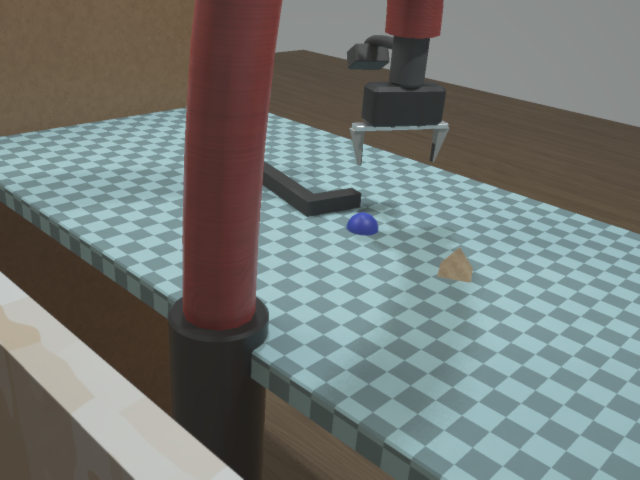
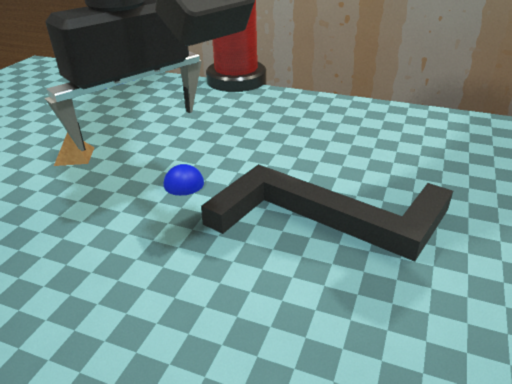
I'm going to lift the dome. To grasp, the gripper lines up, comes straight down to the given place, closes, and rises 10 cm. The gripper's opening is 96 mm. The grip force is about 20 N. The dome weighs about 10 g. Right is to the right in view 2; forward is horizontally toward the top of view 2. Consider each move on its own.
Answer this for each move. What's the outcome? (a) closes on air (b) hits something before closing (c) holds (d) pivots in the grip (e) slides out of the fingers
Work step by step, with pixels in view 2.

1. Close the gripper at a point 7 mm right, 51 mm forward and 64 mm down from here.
Open fingertips: [124, 182] and [206, 148]
Their height above the table: 16 mm
Way in: clear.
Between the pads: nothing. They close 5 mm to the side of it.
Answer: a

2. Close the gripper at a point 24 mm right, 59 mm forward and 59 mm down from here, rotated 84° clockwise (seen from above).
Open fingertips: [155, 140] and [217, 171]
Their height above the table: 21 mm
Way in: clear.
Between the pads: nothing. They close 6 mm short of it.
Answer: a
